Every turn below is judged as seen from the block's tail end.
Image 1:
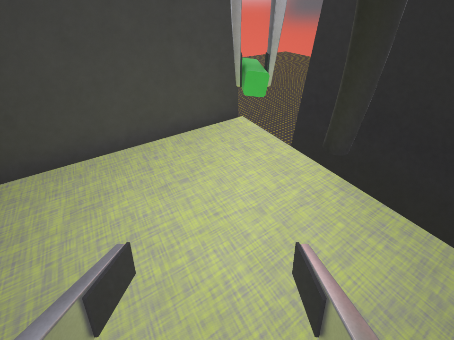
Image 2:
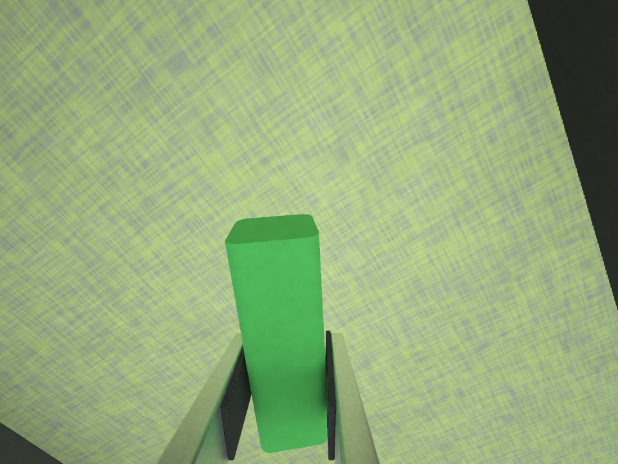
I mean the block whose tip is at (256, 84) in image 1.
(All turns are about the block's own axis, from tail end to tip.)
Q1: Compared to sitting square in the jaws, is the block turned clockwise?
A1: No

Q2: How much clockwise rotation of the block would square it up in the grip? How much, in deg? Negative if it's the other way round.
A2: 7
